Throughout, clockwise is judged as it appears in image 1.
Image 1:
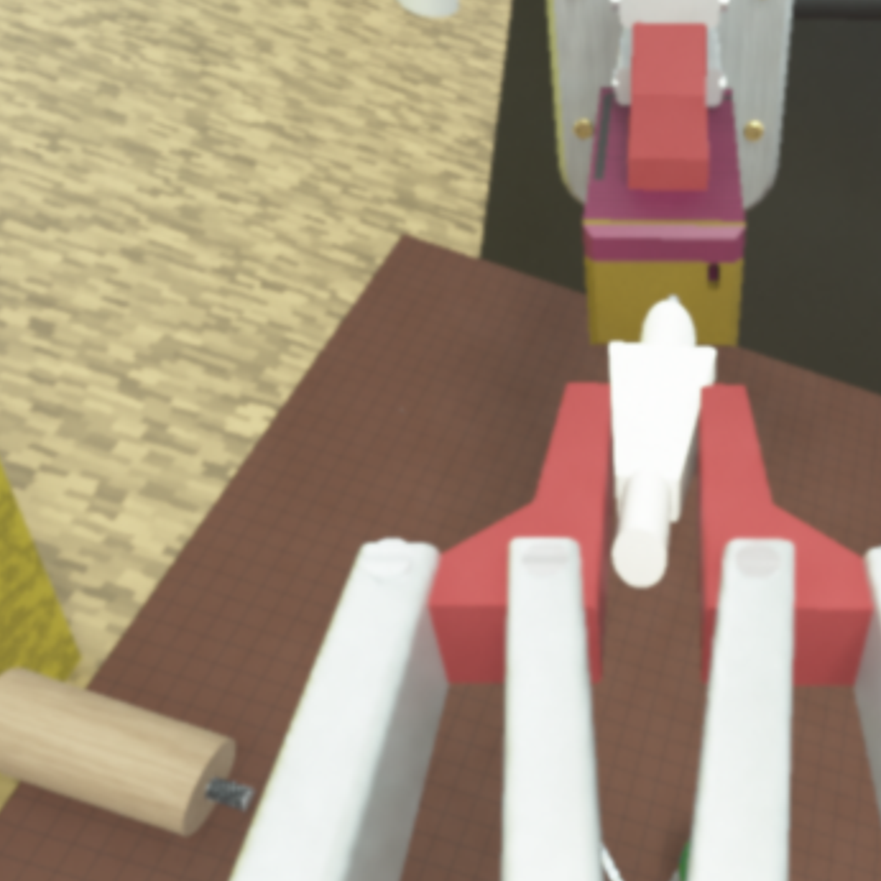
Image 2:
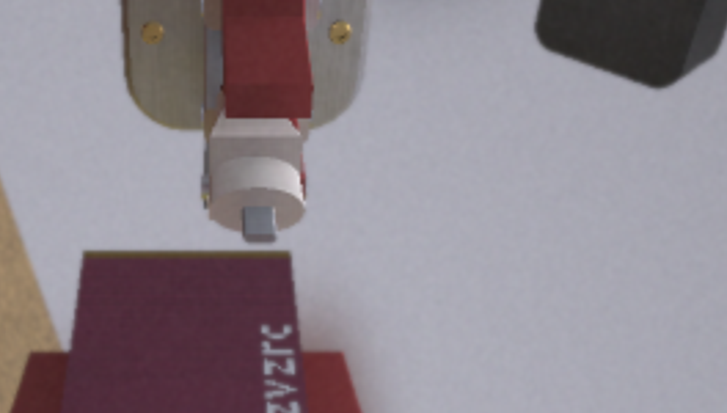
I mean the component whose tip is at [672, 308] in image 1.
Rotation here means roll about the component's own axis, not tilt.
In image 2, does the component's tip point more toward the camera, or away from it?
Toward
